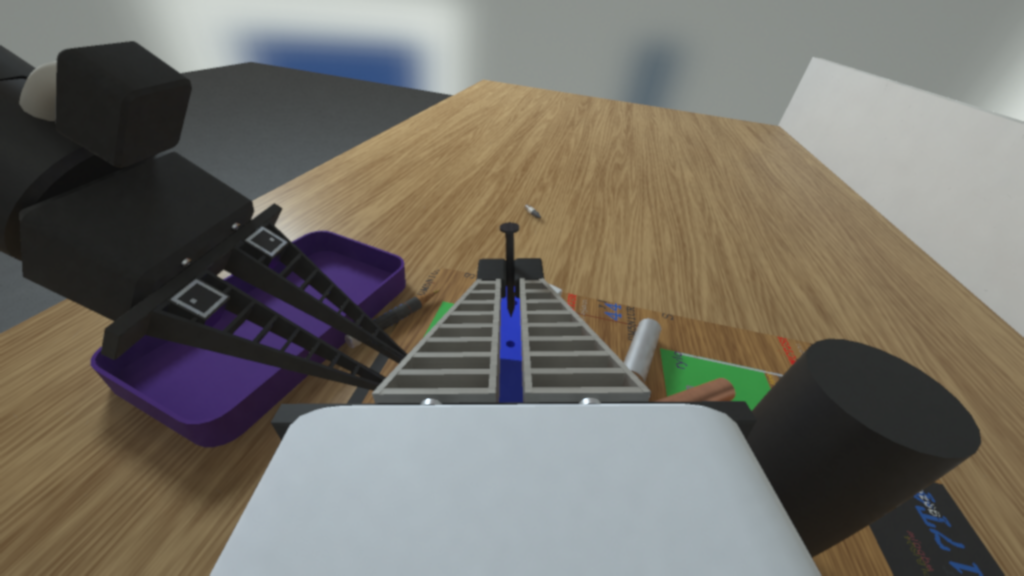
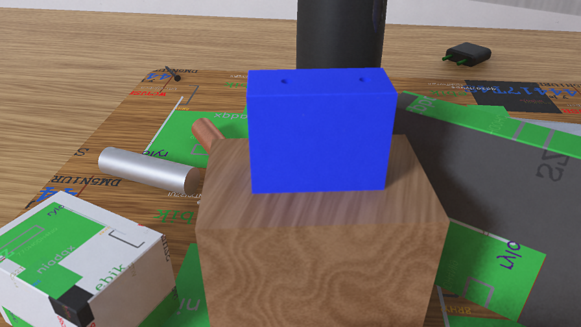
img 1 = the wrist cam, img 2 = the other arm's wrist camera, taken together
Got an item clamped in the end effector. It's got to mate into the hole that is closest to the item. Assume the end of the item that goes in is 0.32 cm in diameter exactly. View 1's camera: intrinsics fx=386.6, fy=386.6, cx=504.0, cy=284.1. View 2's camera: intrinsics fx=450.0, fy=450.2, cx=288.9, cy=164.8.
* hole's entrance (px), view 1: [510, 344]
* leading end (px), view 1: [511, 317]
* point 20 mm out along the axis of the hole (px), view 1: [515, 310]
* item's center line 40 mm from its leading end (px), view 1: [509, 228]
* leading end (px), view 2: [376, 32]
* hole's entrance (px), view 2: [365, 79]
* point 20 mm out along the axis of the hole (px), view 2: [370, 23]
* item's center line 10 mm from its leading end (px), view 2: [378, 2]
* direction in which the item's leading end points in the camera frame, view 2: [0.04, 0.76, 0.65]
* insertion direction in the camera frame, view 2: [0.00, 0.83, 0.56]
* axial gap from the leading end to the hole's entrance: 18 mm
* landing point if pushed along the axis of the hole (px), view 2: [370, 81]
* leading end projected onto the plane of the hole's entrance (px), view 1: [506, 346]

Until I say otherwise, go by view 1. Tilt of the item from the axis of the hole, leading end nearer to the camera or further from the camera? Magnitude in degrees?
nearer, 2°

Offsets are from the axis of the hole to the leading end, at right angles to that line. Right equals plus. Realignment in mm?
1 mm

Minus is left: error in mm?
-1 mm

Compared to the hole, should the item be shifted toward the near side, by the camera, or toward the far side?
Toward the far side, 2 mm.

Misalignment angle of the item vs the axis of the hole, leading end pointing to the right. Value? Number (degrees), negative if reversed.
+7
